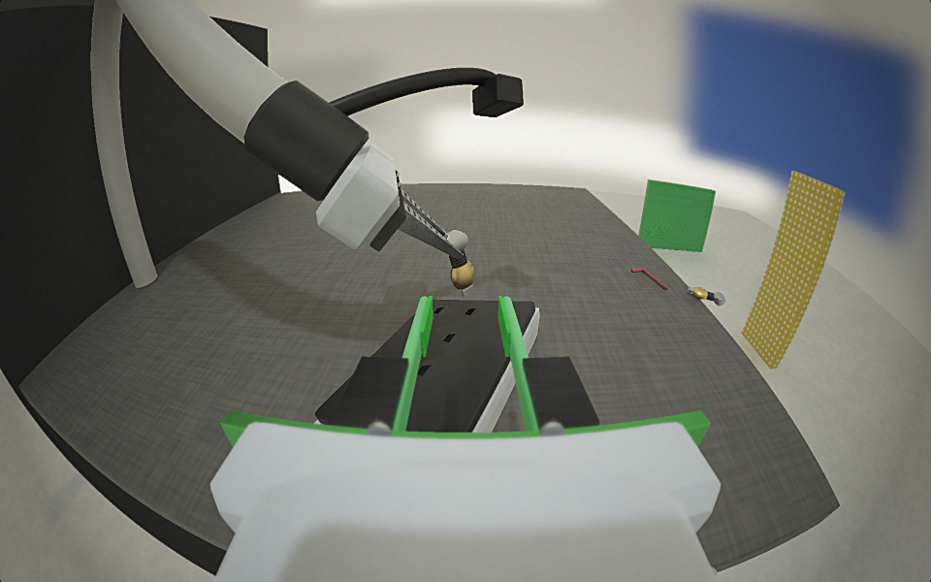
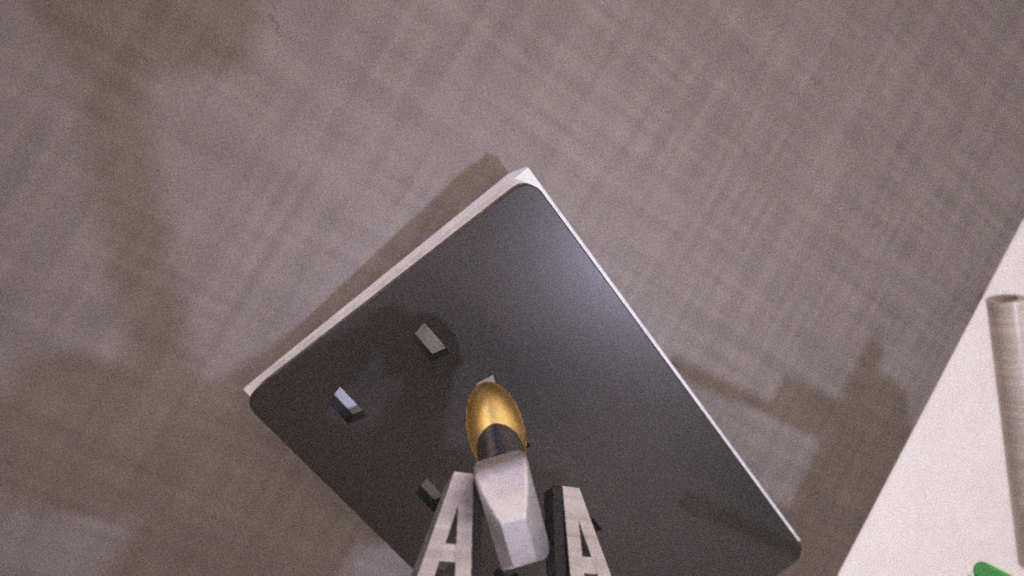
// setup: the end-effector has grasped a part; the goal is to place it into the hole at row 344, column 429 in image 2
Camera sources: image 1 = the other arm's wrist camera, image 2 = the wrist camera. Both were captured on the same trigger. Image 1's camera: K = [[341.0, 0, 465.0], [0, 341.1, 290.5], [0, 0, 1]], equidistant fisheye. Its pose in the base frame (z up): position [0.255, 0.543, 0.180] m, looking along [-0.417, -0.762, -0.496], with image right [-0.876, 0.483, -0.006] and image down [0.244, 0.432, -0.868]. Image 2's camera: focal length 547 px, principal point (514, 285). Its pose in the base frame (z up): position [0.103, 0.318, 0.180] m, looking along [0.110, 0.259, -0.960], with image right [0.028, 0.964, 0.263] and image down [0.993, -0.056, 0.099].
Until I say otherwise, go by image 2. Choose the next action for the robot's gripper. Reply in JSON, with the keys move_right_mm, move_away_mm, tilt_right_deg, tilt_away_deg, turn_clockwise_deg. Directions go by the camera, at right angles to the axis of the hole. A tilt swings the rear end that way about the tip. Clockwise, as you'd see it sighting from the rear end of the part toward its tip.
{"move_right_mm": -16.2, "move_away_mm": -4.4, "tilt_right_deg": -3, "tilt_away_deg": -3, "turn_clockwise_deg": -24}
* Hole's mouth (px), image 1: (470, 311)
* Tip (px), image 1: (467, 293)
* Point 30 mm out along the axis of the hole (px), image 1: (462, 279)
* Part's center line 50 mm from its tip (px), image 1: (451, 233)
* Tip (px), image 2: (488, 394)
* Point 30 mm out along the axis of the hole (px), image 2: (422, 386)
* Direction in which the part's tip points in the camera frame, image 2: [-0.14, -0.29, 0.95]
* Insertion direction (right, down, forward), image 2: [-0.09, -0.24, 0.97]
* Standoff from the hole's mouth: 24.5 mm
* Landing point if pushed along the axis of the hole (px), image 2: (484, 359)
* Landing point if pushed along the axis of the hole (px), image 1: (473, 320)
